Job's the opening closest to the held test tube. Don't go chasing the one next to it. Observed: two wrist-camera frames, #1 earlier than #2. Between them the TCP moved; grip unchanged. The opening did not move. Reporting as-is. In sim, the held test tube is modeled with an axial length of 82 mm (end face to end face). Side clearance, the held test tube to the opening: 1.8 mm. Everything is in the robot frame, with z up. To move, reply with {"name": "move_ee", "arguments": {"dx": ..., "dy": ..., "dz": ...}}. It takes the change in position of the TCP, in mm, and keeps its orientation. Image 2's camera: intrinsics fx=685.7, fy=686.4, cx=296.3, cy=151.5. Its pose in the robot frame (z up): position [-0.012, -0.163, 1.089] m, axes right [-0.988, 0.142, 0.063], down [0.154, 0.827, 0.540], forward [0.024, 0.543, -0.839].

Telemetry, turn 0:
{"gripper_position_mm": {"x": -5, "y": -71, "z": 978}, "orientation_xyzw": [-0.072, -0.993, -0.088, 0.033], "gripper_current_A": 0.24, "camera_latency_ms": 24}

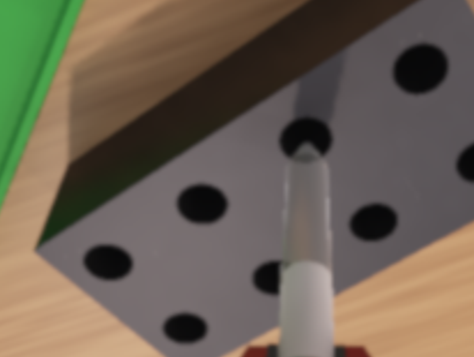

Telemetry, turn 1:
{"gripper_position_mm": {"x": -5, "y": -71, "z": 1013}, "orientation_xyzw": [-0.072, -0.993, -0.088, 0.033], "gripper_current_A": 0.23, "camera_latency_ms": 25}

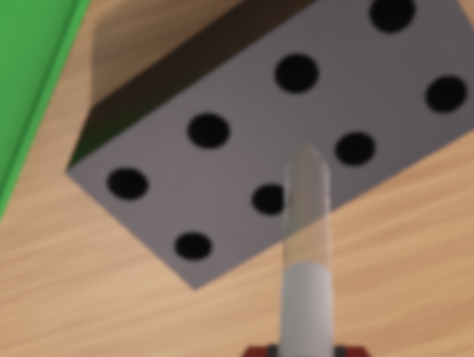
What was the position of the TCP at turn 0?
{"x": -5, "y": -71, "z": 978}
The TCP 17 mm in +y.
{"name": "move_ee", "arguments": {"dx": 0, "dy": 17, "dz": 0}}
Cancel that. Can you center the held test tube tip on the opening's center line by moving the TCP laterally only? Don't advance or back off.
{"name": "move_ee", "arguments": {"dx": 0, "dy": -1, "dz": 0}}
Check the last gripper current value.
0.23 A
